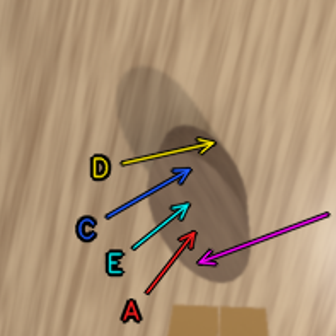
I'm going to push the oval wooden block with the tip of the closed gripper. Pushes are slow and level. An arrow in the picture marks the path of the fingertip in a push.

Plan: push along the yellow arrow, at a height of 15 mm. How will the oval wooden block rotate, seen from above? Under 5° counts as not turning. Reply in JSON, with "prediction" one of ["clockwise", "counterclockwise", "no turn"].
{"prediction": "clockwise"}
